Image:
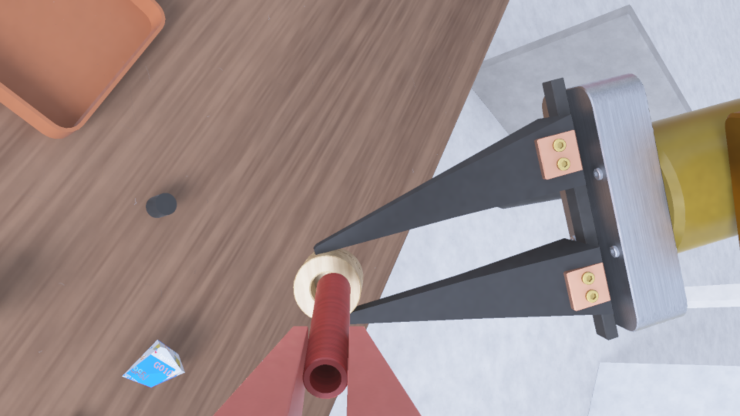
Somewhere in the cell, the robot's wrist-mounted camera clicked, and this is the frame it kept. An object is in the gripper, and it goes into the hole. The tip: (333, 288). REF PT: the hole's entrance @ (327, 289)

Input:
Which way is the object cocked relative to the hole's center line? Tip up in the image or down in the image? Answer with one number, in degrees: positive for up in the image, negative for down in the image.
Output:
9
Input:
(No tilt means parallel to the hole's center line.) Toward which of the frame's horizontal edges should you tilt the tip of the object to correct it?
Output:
Toward the bottom edge
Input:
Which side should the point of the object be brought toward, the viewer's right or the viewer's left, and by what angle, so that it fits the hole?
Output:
The viewer's right, 3°
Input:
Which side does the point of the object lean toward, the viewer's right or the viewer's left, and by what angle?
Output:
The viewer's left, 3°
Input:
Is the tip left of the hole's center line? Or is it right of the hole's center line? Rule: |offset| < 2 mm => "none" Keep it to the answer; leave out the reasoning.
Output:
Right
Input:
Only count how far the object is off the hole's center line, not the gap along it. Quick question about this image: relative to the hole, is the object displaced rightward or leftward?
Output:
It's displaced rightward.
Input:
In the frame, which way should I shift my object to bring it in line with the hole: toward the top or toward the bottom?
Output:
bottom
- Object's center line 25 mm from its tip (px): (331, 315)
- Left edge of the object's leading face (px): (316, 288)
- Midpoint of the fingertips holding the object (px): (328, 341)
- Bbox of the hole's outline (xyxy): [310, 272, 343, 305]
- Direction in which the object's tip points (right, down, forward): [-0.02, -0.26, 0.97]
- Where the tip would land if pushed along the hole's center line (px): (337, 278)
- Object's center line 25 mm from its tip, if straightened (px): (327, 305)
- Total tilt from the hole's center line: 9 degrees
